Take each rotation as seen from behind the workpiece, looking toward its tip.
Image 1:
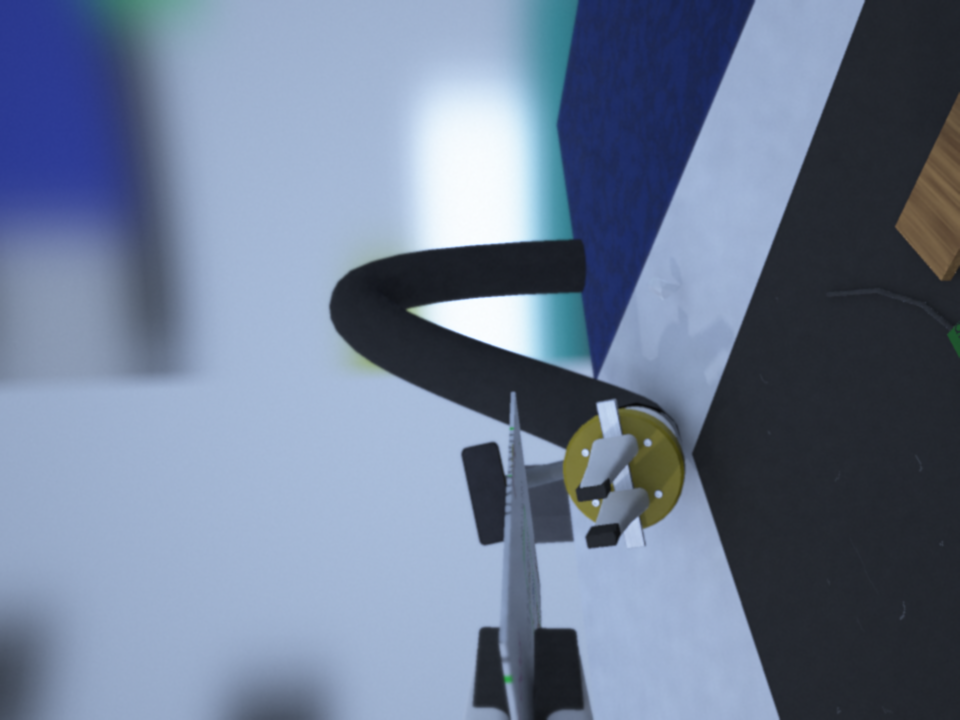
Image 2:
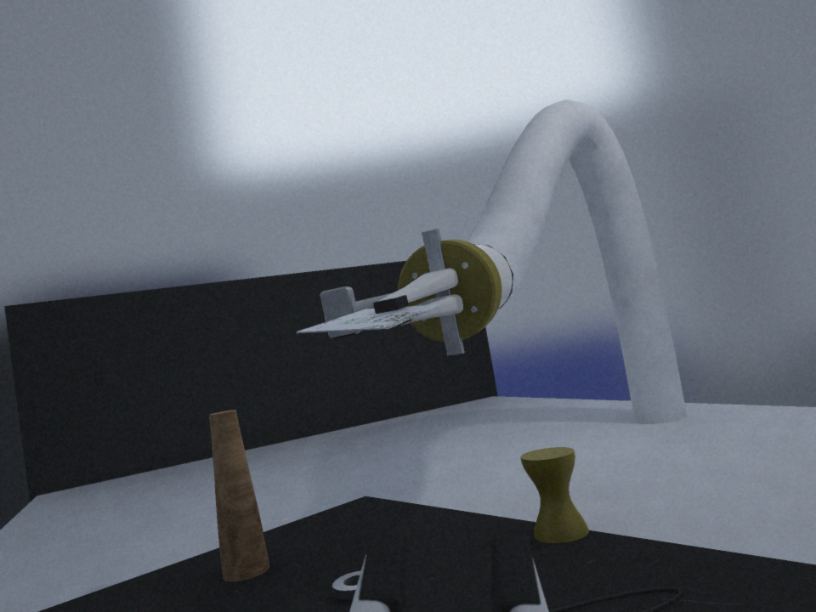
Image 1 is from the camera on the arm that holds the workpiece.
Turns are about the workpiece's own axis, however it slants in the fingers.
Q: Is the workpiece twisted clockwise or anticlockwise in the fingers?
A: anticlockwise
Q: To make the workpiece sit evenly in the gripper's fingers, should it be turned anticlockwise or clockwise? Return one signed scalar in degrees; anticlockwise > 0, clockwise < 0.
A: -6
